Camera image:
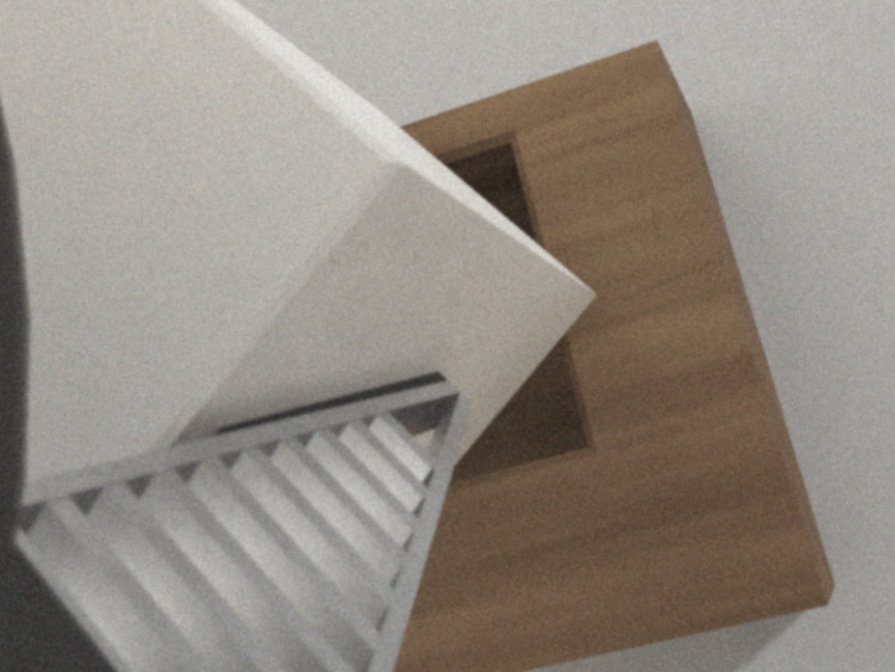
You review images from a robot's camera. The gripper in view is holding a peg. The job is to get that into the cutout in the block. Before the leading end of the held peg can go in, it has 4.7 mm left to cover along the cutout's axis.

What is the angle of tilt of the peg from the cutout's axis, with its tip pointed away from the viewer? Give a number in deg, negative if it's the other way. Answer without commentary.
0
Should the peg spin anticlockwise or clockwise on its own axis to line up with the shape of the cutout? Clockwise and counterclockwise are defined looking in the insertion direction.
clockwise
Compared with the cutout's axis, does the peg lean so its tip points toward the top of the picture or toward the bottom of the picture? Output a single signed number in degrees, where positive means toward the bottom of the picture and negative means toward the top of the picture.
0
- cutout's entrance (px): (399,330)
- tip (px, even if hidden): (383,316)
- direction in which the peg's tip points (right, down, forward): [0.31, 0.22, 0.93]
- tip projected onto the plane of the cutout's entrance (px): (397,321)
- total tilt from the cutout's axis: 0°
